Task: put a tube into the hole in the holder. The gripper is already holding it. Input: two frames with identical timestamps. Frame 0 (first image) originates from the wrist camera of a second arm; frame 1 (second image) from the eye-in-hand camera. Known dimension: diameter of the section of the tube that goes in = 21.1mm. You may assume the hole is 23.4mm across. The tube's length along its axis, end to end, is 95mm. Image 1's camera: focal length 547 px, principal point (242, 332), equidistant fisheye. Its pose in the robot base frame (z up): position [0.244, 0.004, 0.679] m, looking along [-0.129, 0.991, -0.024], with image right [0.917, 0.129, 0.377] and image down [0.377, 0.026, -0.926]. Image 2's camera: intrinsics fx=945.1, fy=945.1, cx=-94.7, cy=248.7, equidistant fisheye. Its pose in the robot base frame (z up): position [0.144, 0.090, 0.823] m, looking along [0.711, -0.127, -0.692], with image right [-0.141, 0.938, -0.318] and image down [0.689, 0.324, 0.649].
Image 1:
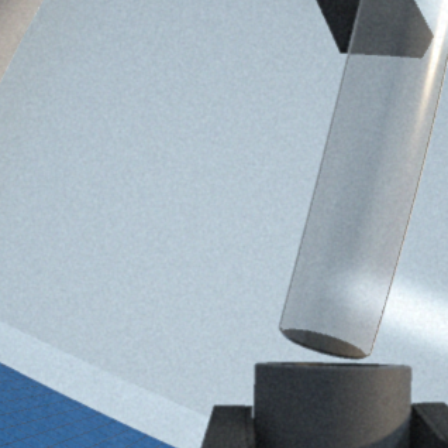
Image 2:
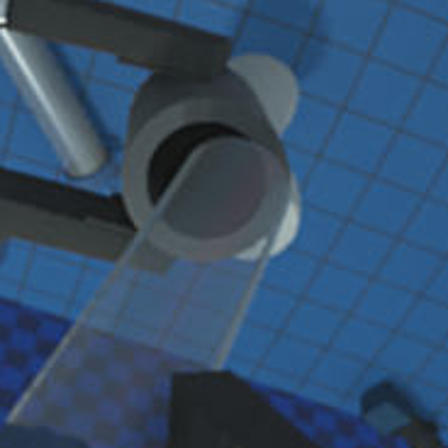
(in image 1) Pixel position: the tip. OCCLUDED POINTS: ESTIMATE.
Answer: (324, 343)
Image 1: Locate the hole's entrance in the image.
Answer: (333, 364)
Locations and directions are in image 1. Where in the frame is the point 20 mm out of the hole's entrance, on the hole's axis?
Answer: (334, 267)
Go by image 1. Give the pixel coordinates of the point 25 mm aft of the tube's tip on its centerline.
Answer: (355, 230)
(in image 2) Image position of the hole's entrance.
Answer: (206, 181)
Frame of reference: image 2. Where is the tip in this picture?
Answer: (236, 188)
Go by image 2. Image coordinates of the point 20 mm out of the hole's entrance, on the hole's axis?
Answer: (212, 215)
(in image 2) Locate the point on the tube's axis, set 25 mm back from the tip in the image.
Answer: (201, 253)
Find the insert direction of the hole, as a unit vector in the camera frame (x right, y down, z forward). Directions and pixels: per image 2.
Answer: [0.25, -0.36, 0.90]
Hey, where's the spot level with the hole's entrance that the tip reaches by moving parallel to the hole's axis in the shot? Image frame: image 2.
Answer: (234, 181)
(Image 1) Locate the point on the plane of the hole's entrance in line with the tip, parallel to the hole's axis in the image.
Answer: (323, 363)
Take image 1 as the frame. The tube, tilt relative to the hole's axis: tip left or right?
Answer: left
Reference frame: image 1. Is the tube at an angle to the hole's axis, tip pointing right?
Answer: no
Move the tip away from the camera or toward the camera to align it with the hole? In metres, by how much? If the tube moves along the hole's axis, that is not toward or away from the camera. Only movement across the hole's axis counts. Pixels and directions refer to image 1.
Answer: toward, 0.005 m
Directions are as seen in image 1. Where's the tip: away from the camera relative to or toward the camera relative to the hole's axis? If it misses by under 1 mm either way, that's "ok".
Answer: away
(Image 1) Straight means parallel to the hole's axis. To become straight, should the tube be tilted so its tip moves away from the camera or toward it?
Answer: It should be tilted so its tip moves toward the camera.
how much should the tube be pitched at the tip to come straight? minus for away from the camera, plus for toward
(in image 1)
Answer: +13.5°
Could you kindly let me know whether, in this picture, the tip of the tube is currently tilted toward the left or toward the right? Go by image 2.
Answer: The tip is tilted toward the right.
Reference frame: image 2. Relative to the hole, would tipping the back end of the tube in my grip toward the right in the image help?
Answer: Yes
